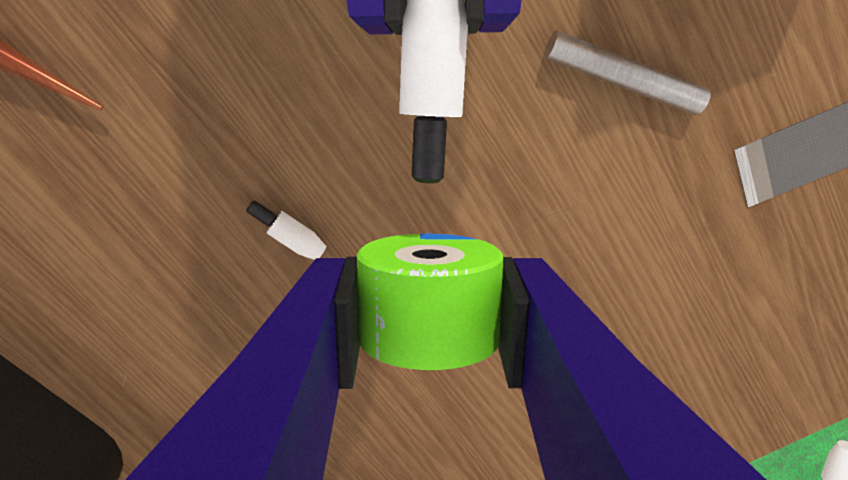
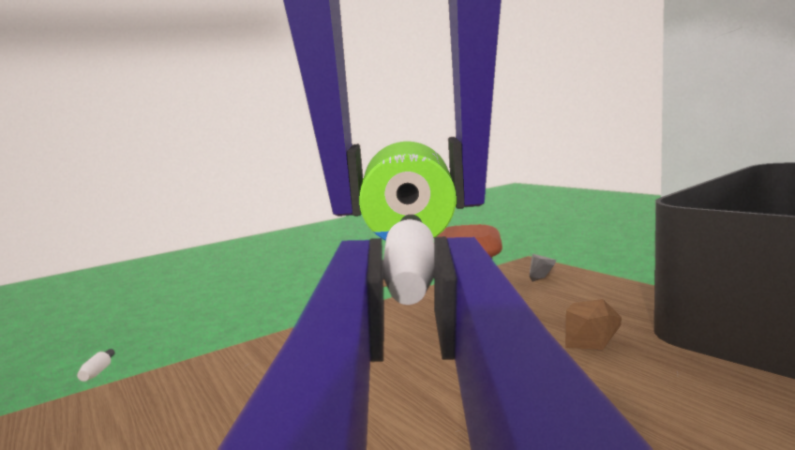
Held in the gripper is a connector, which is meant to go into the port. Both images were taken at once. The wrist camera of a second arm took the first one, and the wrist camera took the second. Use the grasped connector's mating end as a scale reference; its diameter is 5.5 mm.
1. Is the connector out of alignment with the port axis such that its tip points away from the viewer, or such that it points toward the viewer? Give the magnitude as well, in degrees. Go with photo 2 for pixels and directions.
Toward, 0.5°
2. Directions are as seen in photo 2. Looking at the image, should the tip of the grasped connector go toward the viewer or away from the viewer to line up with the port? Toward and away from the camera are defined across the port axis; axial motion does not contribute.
Toward
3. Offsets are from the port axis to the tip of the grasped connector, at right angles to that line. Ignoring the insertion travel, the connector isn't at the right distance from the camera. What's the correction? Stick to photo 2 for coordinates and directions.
Bring it closer to the camera.
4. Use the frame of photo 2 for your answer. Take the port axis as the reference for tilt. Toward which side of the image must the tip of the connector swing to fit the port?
Left
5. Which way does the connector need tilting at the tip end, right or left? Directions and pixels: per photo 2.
Left
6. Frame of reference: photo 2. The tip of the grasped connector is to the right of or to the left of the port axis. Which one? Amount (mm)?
Right, 0.5 mm
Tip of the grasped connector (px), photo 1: (427, 181)
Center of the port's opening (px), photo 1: (429, 254)
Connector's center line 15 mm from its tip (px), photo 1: (431, 89)
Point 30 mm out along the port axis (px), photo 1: (431, 66)
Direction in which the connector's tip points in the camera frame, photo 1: [-0.05, 0.97, 0.25]
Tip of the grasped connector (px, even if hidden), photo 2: (411, 223)
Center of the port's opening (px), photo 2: (407, 193)
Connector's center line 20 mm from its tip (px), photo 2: (409, 259)
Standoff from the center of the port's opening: 11.6 mm
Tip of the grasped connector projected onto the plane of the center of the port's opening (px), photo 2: (410, 207)
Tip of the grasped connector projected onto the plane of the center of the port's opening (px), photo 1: (426, 247)
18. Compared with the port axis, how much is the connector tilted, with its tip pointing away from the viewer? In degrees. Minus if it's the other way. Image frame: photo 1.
-0.5
